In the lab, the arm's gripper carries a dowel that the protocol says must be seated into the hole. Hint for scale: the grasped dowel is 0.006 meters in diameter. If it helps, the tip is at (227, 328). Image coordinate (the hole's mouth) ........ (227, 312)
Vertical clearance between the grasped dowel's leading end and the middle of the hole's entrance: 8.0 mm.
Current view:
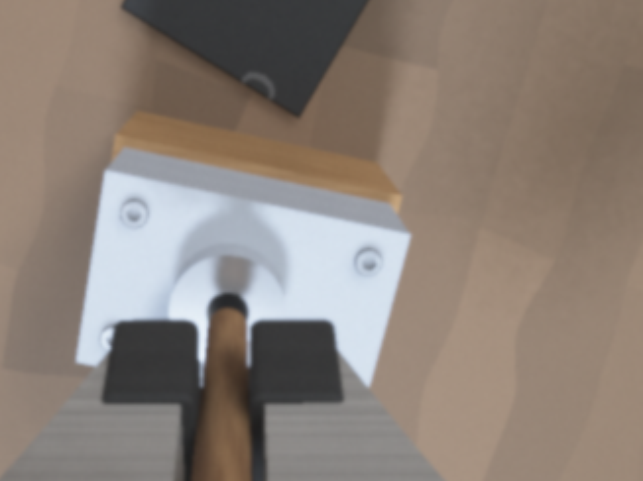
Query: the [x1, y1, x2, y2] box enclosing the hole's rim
[206, 292, 248, 332]

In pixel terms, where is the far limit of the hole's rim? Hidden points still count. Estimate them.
(226, 332)

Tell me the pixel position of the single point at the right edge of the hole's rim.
(248, 314)

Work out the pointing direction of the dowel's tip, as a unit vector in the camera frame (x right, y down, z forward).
[-0.01, -0.39, 0.92]

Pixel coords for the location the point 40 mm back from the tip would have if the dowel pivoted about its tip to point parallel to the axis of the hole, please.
(220, 435)

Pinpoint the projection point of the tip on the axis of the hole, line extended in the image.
(226, 328)
